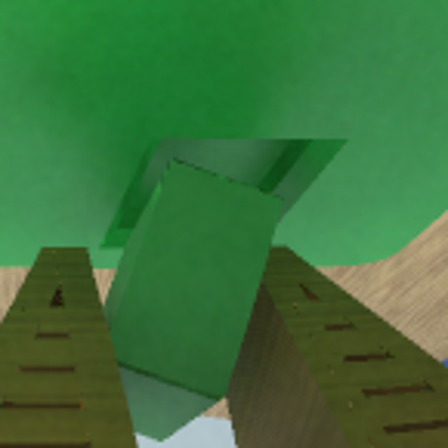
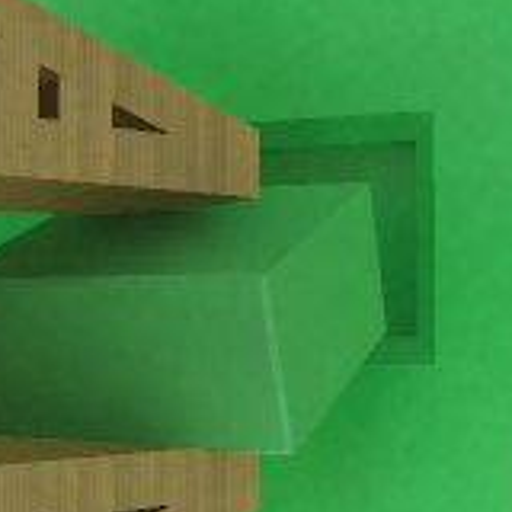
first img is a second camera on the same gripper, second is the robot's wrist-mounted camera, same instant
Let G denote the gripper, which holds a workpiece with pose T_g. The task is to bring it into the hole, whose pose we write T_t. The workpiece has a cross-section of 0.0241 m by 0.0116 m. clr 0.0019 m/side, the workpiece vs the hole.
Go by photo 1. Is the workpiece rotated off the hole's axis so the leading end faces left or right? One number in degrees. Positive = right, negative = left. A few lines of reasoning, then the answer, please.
Leading end at (199, 220)
20 mm back along its center line: (138, 396)
If it were straight, that would be at (209, 408)
The difference has a component of 69.5 px left
At about 10.21 px/mm, that's 69.5 / 10.21 = 6.8 mm
Its tail end leans asin(6.8 / 20) = 20° that way, so its leading end points right
Answer: 20
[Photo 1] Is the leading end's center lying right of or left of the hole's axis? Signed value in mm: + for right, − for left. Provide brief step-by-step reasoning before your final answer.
Leading end at (199, 220), hole at (211, 201)
Gap along the axis ≈ 2.2 mm
Pushed straight in, it lands at (197, 201)
Its miss has a component of 13.8 px left
Scale that way ≈ 9.43 px/mm
Offset = 13.8 / 9.43 = 1.5 mm
Answer: -1.5
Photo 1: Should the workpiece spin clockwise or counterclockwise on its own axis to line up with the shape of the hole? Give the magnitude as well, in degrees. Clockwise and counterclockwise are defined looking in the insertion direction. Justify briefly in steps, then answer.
Across its leading end, its midline runs from (147, 202) to (249, 238)
Matched to the hole, that would run from (147, 202) to (249, 238)
So it's rolled about 0°
Answer: 0°
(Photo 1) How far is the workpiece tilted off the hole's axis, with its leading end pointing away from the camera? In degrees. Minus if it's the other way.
6
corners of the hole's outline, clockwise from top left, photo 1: (168, 146), (323, 147), (245, 243), (117, 243)
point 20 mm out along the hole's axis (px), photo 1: (222, 386)
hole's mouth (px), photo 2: (242, 241)
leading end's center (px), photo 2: (233, 259)
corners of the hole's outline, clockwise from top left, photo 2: (94, 157), (409, 136), (410, 339), (94, 336)
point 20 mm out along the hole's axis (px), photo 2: (115, 225)
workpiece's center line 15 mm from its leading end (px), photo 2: (145, 330)
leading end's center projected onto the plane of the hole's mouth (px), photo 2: (244, 260)
